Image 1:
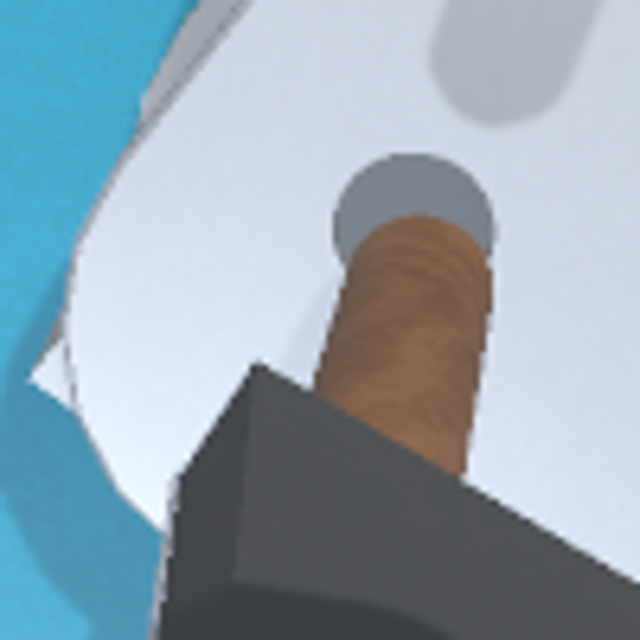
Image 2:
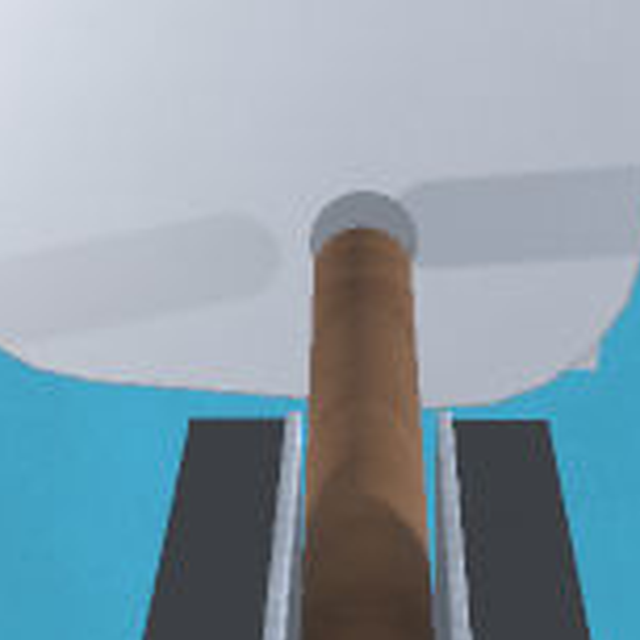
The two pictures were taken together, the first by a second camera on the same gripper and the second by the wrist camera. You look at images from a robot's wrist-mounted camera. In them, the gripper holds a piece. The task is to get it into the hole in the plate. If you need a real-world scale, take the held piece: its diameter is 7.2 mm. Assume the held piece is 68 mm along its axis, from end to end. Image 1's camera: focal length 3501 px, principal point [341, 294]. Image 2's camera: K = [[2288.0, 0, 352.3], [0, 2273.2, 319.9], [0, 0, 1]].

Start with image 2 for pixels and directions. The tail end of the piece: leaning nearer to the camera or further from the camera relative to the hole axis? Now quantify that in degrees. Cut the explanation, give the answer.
Further, 1°
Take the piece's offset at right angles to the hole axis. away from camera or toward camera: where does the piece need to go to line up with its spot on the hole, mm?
away from camera, 0.8 mm
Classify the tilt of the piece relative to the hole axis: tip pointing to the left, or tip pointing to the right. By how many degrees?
Right, 2°
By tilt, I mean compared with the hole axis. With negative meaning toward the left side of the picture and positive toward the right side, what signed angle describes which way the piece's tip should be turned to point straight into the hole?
-2°
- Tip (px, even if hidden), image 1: [420, 281]
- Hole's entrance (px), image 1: [413, 230]
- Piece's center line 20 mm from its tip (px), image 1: [390, 413]
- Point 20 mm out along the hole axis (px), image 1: [387, 365]
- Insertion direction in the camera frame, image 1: [0.08, -0.32, 0.94]
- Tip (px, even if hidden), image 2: [362, 267]
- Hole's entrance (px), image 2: [363, 241]
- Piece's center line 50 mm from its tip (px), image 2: [366, 619]
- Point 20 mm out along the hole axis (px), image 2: [372, 340]
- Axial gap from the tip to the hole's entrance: 7.7 mm
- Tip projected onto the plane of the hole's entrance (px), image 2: [359, 232]
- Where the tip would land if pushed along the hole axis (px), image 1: [429, 233]
